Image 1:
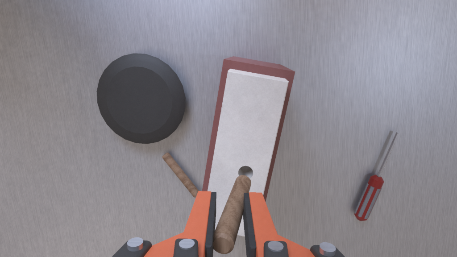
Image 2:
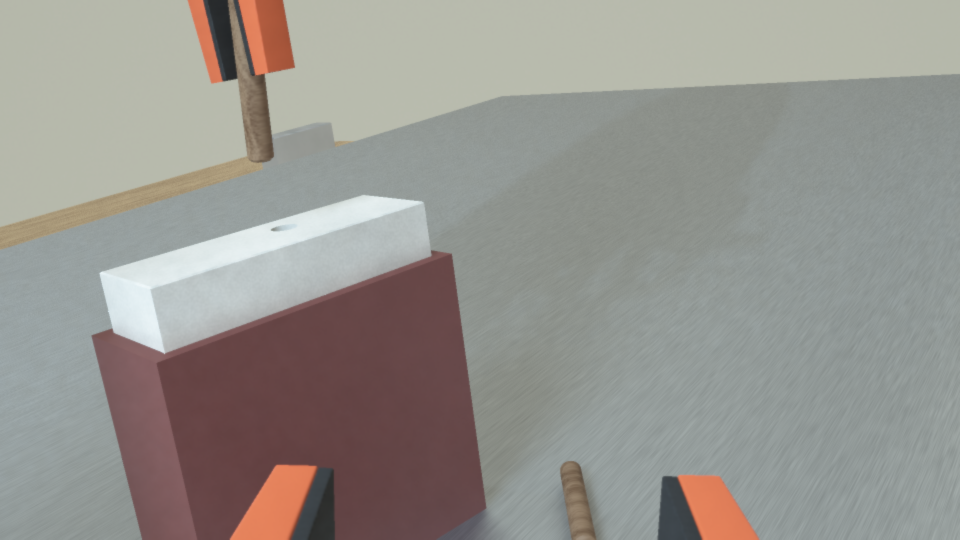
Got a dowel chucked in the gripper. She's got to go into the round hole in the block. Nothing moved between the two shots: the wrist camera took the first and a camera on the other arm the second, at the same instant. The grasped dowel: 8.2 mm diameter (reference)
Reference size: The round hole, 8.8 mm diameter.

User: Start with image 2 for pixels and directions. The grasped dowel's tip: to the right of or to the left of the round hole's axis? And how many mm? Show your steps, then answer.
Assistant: Tip at (261, 160), round hole at (284, 227)
Gap along the axis ≈ 23.1 mm
Pushed straight in, it lands at (274, 231)
Its miss has a component of 10.1 px to the left
Scale that way ≈ 3.18 px/mm
Offset = 10.1 / 3.18 = 3.2 mm
Answer: Left, 3.2 mm
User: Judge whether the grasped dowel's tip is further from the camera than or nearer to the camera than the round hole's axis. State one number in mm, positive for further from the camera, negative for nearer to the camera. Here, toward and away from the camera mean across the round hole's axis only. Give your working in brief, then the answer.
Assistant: Image 2: tip at (261, 160), round hole at (284, 227)
Image 1: tip at (243, 181), round hole at (245, 172)
Let g be the gap along the axis, d the offset away from image 2's camera, and s the offset to the right in image 2
s ≈ -3.2 mm
In image 2 it looks 21.8 mm out along the axis: 0.98 g + 0.21 d = 21.8
In image 1 it looks -0.8 mm across the axis (right is positive): 0.79 d - 0.61 s = -0.8
Solving: g = 23.0 mm, d = -3.5 mm
Answer: -3.5
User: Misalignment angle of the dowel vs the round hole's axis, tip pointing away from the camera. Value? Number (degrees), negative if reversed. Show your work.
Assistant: If it were straight, the dowel would be seen about 82° from end-on
It's seen about 77° from end-on
Its back end leans 82 - 77 = 5° nearer to the camera, so its tip points further from the camera
Answer: 5
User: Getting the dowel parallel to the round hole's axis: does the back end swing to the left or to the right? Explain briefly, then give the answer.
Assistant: Tip at (261, 160)
20 mm back along its center line: (253, 96)
If it were straight, that would be at (249, 96)
The difference has a component of 4.3 px to the right
At about 3.35 px/mm, that's 4.3 / 3.35 = 1.3 mm
Its back end leans asin(1.3 / 20) = 4° that way, so its tip points to the left
Answer: Left
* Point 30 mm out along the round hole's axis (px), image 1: (244, 196)
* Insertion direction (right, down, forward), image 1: [0.09, -0.25, 0.96]
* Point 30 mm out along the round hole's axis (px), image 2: (267, 135)
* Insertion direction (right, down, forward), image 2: [0.12, 0.95, 0.28]
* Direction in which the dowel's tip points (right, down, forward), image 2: [0.04, 0.94, 0.35]
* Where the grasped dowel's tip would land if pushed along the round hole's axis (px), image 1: (244, 165)
